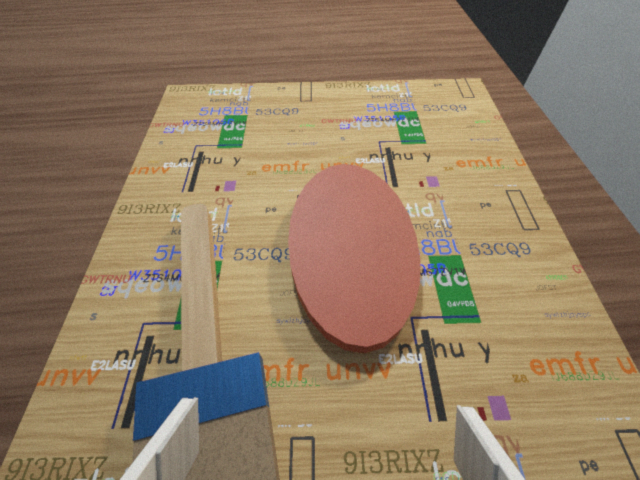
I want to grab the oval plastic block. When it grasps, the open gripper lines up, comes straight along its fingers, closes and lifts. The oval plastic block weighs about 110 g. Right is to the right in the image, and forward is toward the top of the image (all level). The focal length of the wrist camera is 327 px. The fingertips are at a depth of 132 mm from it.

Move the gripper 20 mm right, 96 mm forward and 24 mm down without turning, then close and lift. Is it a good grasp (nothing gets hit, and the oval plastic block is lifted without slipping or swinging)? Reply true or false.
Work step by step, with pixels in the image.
Open fingertips: (273, 253) and (438, 256)
Their height above the table: 14 mm
Way in: clear.
The fingers overlap it by 8 mm from their tips.
Width at the pads: 81 mm
Once gripped, the pads press on it about 15° from head-on.
Weight: about 110 g
Center of mass: (351, 243)
The pads can hold that.
Answer: true

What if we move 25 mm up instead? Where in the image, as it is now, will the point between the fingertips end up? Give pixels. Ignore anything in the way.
(325, 422)

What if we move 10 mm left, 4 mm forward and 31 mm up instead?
(296, 407)

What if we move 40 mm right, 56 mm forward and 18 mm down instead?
(397, 312)

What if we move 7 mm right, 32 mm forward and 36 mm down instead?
(337, 366)

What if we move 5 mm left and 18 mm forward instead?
(313, 381)

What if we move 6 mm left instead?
(310, 428)
